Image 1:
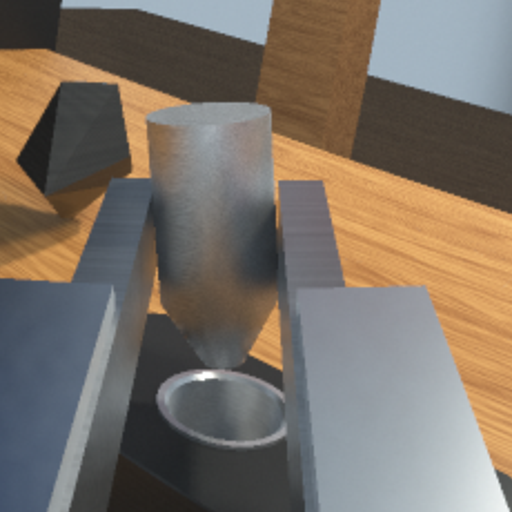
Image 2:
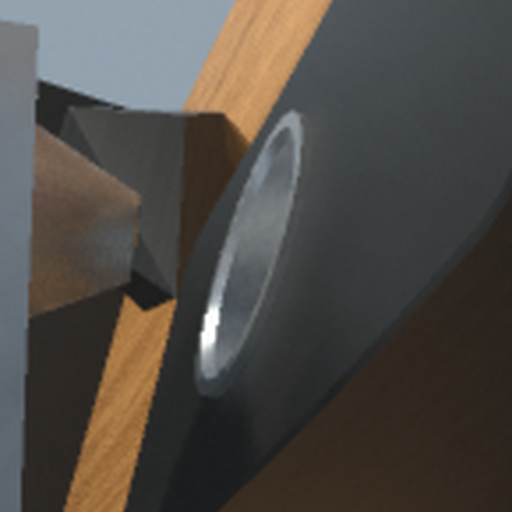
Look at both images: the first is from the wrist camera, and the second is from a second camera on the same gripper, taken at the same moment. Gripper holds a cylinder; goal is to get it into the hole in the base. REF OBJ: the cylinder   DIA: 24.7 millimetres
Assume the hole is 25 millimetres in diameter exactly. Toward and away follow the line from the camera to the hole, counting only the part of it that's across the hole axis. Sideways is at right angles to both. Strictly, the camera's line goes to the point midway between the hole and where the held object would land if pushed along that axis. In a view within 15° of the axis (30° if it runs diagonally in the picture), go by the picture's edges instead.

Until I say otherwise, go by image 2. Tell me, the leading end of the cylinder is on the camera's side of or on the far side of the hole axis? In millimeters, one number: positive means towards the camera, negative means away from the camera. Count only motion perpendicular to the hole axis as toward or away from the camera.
-1.8
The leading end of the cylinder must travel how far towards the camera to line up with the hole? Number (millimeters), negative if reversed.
+1.8
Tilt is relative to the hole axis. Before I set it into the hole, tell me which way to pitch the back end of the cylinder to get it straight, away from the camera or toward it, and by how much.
Toward the camera by 7°
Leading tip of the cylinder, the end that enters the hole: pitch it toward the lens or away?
Away
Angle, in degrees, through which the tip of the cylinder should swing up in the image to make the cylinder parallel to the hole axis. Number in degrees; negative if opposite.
-11
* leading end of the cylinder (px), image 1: (224, 359)
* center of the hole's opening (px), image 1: (226, 405)
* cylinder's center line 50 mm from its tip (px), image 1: (209, 132)
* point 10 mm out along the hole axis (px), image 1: (234, 367)
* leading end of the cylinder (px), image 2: (134, 238)
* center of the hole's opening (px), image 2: (246, 252)
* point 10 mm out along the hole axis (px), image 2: (152, 224)
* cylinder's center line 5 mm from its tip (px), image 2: (85, 232)
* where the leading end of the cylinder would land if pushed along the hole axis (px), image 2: (238, 269)
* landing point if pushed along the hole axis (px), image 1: (215, 401)
